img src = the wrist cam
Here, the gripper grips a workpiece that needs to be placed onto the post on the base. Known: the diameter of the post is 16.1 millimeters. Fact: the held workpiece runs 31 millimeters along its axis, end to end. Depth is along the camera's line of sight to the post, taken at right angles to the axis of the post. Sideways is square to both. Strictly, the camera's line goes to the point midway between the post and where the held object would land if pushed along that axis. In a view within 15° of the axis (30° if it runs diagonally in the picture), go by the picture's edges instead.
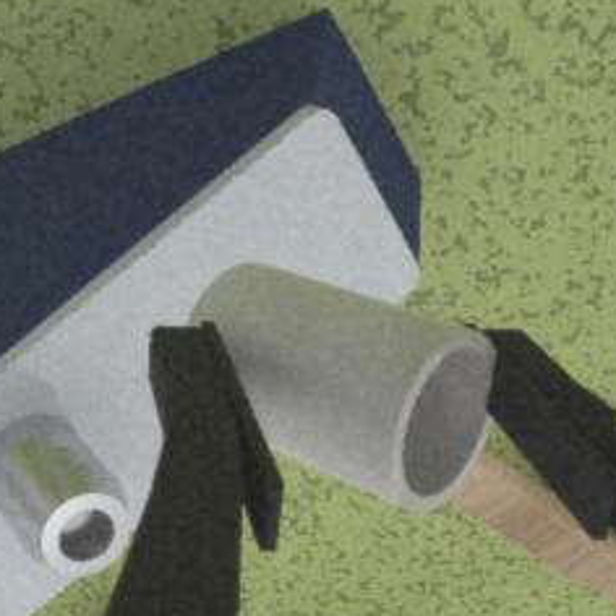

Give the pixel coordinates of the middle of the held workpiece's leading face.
[236, 342]
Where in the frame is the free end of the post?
[86, 535]
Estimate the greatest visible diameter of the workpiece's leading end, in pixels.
165 px
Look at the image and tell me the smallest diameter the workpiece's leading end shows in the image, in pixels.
105 px
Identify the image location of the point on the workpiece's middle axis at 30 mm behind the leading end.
[440, 419]
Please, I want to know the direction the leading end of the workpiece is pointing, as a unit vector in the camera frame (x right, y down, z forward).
[-0.60, -0.29, 0.75]
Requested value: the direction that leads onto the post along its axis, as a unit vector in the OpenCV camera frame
[-0.30, -0.36, 0.88]
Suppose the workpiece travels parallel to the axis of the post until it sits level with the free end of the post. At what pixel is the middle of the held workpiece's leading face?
[204, 318]
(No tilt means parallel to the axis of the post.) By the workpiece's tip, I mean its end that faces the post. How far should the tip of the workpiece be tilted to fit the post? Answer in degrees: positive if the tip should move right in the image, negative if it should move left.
+14°
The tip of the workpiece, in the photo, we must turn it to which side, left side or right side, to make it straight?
right
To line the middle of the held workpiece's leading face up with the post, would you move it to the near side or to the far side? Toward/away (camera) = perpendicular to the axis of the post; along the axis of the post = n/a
far side
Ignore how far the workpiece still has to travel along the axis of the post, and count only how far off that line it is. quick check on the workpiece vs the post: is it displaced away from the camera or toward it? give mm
toward the camera, 11.1 mm
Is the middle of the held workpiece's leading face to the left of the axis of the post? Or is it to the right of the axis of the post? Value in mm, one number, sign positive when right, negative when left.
30.8
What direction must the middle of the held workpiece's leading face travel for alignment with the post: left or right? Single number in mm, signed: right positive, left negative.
-30.8
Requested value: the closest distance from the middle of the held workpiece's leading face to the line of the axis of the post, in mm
32.7 mm
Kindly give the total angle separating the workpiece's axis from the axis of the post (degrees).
19°
